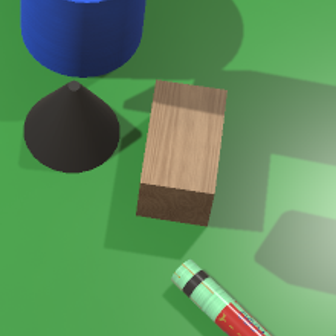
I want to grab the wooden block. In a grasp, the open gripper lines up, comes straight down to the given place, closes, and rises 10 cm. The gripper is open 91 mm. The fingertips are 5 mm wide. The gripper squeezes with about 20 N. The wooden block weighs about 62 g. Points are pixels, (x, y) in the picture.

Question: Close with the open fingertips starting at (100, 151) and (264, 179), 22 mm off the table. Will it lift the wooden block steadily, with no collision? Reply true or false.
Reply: true
